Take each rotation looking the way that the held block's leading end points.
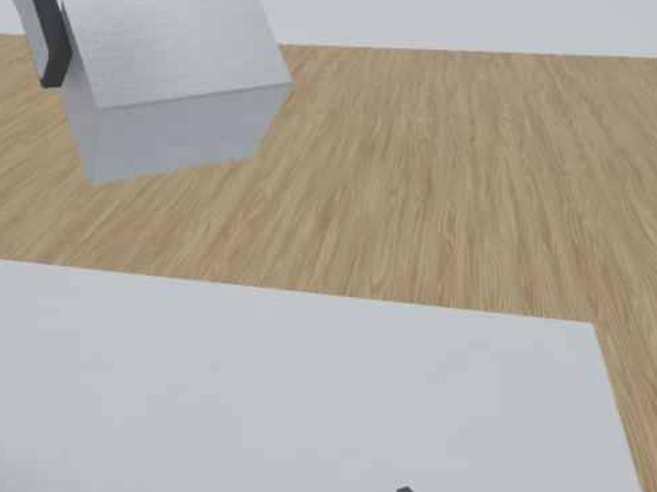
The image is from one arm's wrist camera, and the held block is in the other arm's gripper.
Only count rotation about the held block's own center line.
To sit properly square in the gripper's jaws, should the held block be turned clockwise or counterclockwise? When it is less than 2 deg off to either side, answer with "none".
Counterclockwise
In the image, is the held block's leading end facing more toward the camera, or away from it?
Toward
